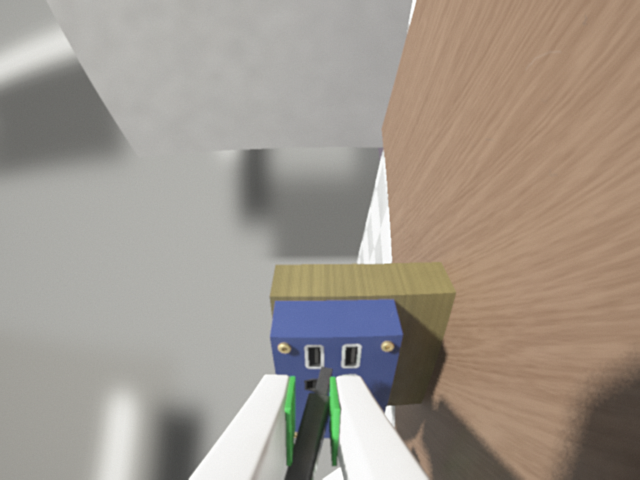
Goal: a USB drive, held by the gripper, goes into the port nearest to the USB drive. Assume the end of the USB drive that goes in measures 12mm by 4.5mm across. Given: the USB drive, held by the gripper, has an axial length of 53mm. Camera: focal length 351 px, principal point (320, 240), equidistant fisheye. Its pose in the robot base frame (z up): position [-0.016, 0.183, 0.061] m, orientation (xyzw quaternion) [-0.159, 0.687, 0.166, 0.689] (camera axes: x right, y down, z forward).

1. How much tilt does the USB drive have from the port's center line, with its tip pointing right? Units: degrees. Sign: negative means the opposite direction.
+13
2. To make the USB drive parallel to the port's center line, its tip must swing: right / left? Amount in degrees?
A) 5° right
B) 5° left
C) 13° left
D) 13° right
C
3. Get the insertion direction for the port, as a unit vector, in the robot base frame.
[1.00, -0.06, 0.00]
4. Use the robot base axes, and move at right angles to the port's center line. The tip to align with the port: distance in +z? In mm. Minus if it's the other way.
+4.9
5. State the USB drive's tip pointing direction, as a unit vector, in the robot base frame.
[0.96, -0.20, -0.22]
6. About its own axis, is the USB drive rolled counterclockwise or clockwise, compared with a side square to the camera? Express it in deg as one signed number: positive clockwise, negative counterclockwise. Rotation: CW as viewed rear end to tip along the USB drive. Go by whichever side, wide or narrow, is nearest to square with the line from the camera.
-5
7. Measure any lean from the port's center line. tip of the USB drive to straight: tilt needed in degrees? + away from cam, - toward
+8°
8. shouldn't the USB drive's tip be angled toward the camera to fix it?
no
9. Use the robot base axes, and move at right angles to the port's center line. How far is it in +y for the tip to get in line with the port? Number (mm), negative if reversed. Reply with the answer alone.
+0.3
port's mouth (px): (314, 357)
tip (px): (326, 374)
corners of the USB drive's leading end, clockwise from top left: (321, 366), (332, 368), (331, 383), (320, 381)
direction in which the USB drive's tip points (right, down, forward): [0.22, -0.61, 0.76]
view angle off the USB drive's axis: 61°
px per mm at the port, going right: 2.5
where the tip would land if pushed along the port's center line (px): (326, 356)
